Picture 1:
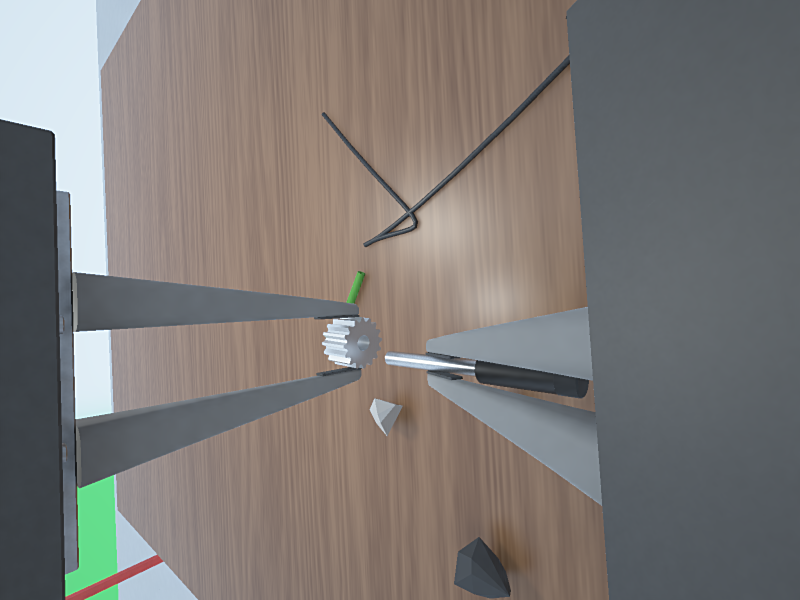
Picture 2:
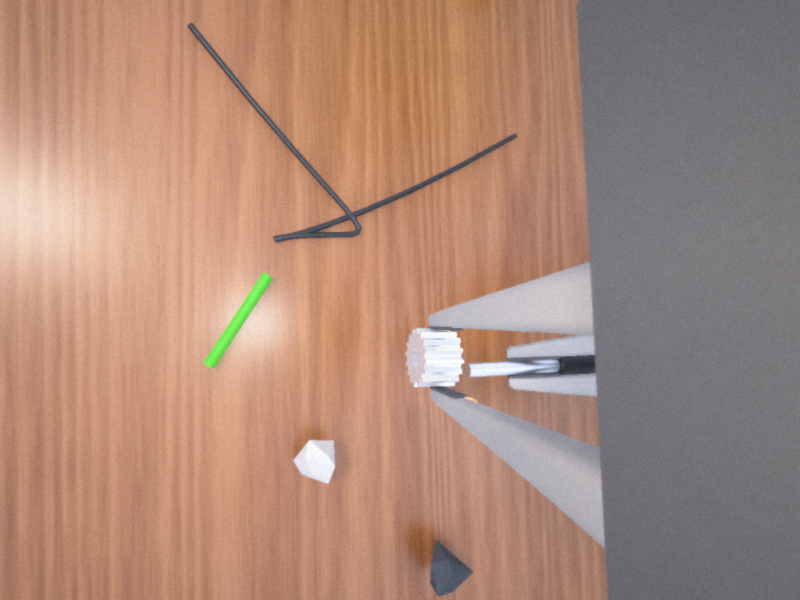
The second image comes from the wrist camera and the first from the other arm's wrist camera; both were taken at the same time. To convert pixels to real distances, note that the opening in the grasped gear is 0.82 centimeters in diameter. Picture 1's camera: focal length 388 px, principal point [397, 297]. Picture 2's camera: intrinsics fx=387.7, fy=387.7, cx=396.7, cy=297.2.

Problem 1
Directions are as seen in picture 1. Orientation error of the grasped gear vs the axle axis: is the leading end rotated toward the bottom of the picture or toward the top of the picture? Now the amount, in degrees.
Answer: 2 deg down
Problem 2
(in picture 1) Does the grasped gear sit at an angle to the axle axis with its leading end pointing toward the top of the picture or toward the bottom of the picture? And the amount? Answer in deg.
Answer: 2 deg down
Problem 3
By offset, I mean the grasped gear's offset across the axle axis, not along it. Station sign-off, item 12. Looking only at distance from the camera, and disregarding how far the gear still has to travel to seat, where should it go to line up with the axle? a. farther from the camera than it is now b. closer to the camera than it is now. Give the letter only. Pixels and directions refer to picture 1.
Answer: a
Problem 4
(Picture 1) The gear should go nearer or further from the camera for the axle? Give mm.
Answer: Further, 8 mm.
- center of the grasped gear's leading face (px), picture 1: [363, 343]
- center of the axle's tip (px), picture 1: [390, 357]
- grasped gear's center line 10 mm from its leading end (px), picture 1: [351, 341]
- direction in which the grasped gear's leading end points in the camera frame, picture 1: [0.73, 0.01, -0.68]
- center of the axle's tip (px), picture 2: [467, 370]
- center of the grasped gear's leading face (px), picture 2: [450, 357]
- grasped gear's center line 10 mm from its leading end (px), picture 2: [430, 357]
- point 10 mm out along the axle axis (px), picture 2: [449, 371]
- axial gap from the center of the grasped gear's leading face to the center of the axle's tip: 13 mm
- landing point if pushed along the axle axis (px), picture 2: [473, 356]
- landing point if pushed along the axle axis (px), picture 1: [380, 344]
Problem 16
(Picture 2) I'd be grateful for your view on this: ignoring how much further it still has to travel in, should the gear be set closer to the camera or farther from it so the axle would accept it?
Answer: farther
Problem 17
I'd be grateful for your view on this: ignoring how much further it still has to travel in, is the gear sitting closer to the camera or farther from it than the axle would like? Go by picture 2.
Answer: closer
